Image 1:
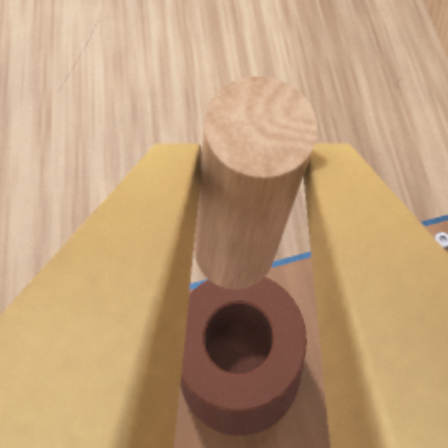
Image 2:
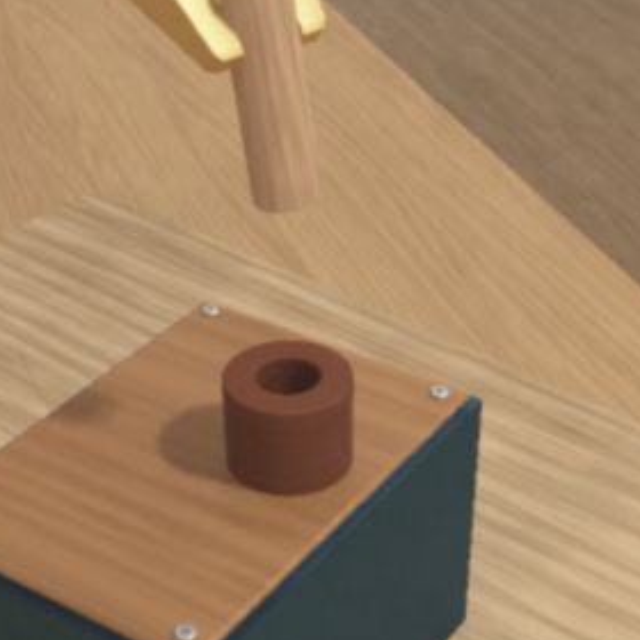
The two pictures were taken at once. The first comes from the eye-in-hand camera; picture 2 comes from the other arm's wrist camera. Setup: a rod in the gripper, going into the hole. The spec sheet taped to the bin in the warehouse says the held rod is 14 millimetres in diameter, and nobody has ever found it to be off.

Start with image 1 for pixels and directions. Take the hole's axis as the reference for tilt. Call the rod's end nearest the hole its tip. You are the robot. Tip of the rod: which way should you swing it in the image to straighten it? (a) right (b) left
a
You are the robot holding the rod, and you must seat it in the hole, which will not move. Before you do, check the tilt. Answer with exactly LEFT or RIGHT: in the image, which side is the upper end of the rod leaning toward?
RIGHT
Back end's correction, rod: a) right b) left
b
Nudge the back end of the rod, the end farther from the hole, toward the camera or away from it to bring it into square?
Away from it
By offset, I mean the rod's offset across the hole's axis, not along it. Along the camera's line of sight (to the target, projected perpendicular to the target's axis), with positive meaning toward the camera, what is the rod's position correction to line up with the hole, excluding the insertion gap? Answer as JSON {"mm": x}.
{"mm": 1.2}
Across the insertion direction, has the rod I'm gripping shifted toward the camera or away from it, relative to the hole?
It has shifted away from the camera.
